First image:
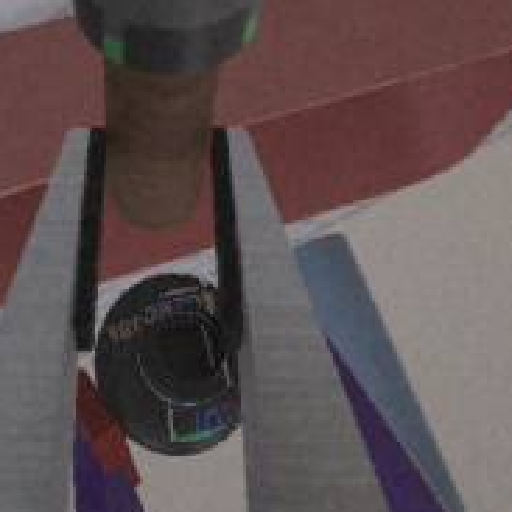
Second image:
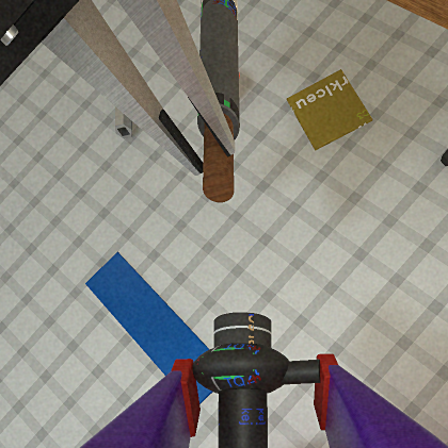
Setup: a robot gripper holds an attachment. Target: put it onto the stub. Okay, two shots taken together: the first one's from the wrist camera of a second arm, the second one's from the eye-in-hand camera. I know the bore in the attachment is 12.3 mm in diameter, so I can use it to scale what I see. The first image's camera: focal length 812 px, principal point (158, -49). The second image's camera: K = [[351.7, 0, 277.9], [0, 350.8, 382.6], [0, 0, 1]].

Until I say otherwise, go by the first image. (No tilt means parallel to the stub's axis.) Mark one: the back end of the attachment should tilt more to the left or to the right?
right

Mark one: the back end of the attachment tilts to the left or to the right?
left

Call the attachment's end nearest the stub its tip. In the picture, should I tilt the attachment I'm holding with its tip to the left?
Yes

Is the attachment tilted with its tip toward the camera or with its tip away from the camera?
It's tilted 7° with its tip toward the camera.

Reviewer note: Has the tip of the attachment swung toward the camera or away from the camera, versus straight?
The tip has swung 7° toward the camera.

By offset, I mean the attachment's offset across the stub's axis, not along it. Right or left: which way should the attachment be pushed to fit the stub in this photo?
It should be pushed to the left.

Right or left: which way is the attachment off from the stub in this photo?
It's off to the right.

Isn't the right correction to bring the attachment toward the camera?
Yes

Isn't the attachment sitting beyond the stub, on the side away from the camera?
Yes

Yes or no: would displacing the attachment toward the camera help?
Yes
